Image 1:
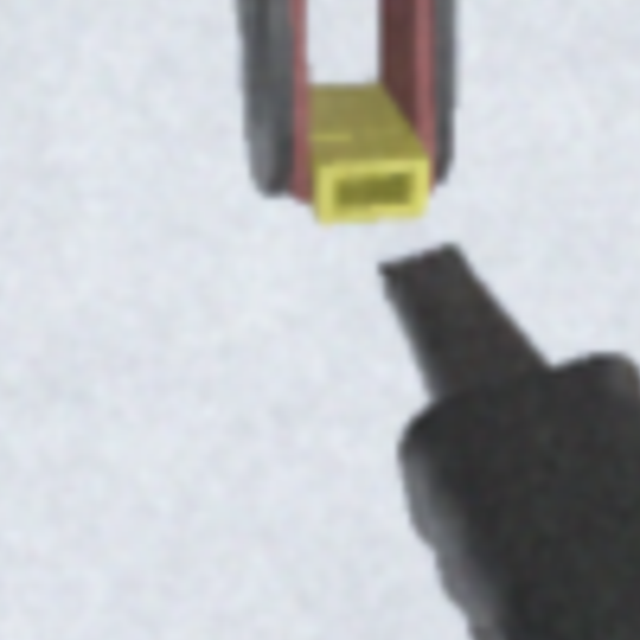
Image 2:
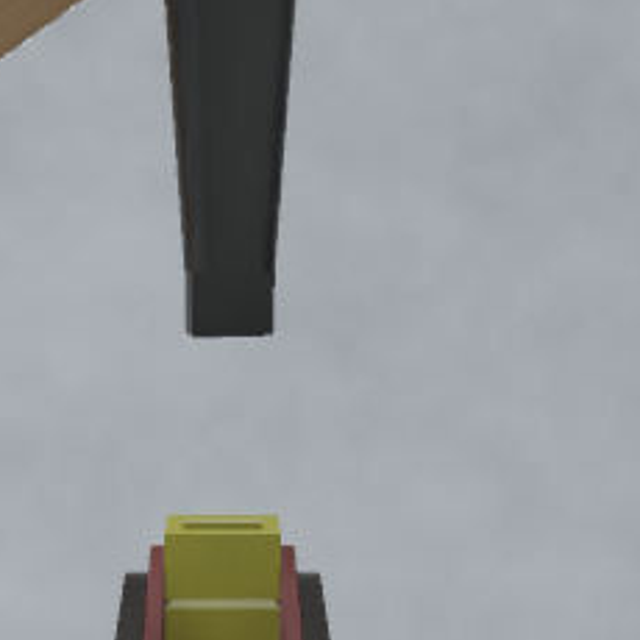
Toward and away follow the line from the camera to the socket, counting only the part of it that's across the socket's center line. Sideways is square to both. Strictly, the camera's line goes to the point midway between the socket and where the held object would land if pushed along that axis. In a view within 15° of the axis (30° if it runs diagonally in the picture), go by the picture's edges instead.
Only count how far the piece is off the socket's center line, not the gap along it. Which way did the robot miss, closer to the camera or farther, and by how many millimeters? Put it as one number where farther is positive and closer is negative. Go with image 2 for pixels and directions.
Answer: -1.2 mm
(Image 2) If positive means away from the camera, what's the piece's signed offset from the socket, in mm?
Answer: -1.2 mm
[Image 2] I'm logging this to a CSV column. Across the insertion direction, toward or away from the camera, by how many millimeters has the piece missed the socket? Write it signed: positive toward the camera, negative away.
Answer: 1.2
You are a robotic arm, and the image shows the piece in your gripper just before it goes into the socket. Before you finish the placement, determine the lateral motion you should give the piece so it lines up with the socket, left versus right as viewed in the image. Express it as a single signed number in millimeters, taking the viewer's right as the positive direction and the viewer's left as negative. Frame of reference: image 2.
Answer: -0.7 mm
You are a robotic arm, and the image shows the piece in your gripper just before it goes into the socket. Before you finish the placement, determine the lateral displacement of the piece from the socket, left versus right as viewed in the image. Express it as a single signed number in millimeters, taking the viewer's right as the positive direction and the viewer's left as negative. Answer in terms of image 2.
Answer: +0.7 mm
